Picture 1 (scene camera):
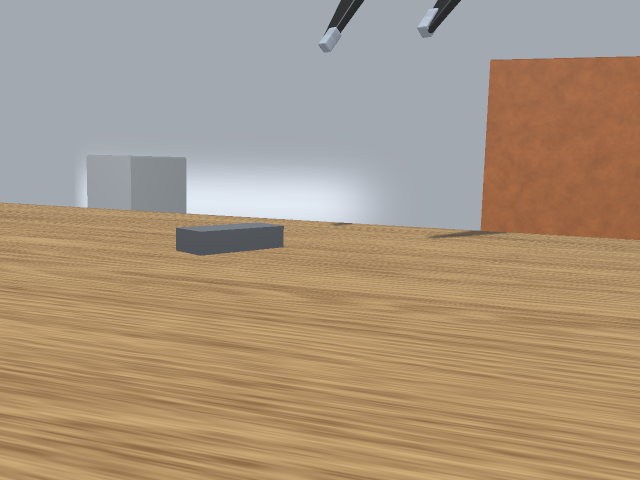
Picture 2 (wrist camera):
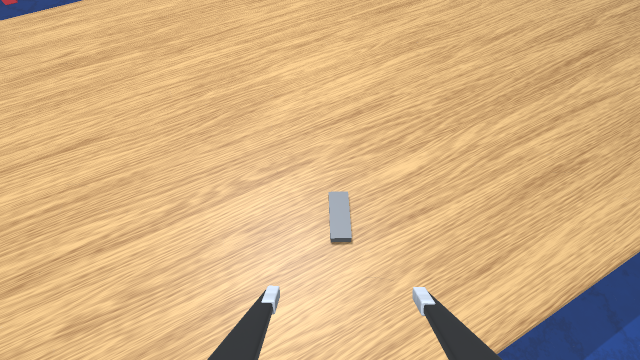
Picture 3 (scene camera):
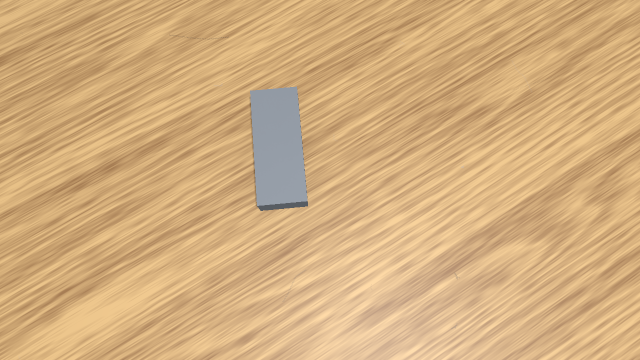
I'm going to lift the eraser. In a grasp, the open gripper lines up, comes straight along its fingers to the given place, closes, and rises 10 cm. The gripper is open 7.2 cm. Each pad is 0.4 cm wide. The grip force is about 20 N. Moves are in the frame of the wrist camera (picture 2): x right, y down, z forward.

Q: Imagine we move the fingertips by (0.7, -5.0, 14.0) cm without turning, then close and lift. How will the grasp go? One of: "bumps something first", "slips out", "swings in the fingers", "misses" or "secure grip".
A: misses

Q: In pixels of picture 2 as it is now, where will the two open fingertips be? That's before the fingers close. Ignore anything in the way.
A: (305, 190) and (375, 190)

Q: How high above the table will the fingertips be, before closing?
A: 2.3 cm

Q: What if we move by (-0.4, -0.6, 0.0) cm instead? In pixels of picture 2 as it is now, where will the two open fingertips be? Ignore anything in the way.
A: (272, 280) and (405, 281)

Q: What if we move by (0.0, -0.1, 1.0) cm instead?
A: (282, 282) and (407, 283)

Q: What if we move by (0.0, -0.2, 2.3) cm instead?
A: (285, 274) and (400, 275)
